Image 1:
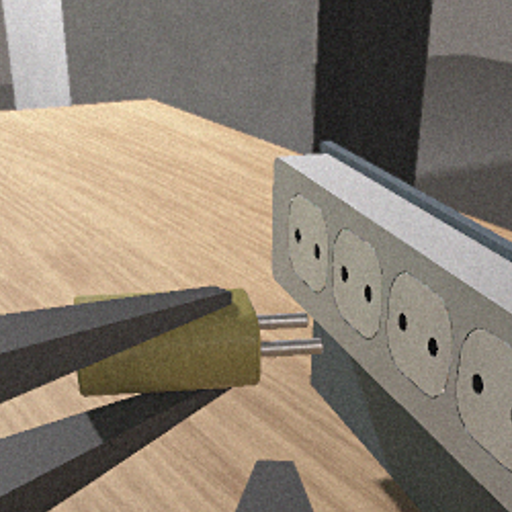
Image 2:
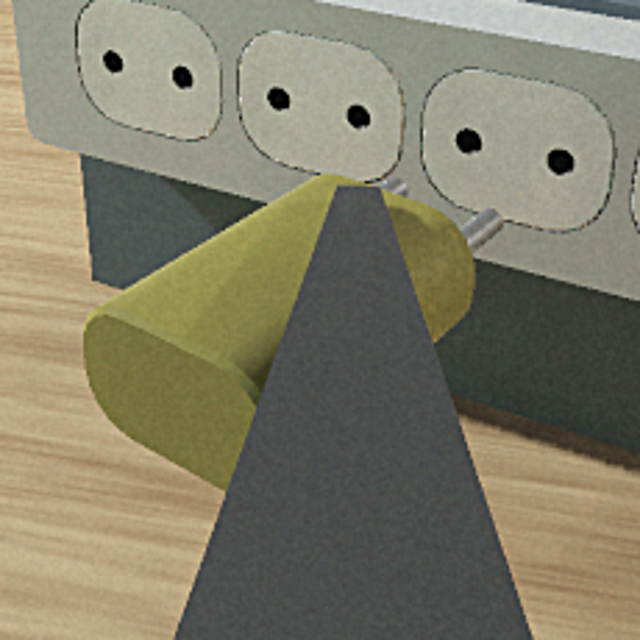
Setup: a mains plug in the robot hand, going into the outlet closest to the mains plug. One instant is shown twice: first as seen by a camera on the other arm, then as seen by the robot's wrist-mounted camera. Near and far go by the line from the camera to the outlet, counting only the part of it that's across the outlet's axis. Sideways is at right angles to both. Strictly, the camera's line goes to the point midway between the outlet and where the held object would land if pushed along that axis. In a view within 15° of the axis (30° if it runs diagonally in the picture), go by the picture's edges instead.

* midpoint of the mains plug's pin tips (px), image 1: (314, 332)
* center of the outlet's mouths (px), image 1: (417, 334)
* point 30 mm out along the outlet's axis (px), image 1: (323, 346)
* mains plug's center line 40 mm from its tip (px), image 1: (172, 340)
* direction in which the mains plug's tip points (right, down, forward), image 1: [0.98, -0.08, 0.19]
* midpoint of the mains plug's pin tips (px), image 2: (445, 202)
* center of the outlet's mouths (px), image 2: (513, 151)
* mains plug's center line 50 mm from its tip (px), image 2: (251, 344)
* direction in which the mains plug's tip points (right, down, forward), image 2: [0.56, -0.34, 0.76]
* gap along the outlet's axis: 32.2 mm
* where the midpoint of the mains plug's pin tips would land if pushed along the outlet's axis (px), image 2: (506, 131)
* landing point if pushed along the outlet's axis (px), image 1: (415, 319)

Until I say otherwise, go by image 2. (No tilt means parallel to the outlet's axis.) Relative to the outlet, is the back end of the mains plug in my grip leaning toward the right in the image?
No

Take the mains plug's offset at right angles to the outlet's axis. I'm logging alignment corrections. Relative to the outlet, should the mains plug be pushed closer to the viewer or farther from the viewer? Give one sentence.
It should be pushed farther from the viewer.

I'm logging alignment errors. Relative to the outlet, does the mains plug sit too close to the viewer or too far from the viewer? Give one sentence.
It sits too close to the viewer.

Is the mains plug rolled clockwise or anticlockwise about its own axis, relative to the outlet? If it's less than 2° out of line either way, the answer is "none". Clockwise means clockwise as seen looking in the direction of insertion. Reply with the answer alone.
none

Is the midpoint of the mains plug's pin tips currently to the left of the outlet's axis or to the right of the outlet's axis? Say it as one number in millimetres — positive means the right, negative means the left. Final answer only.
-3.6

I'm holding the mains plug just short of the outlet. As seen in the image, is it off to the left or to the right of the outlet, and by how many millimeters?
To the left, 3.6 mm
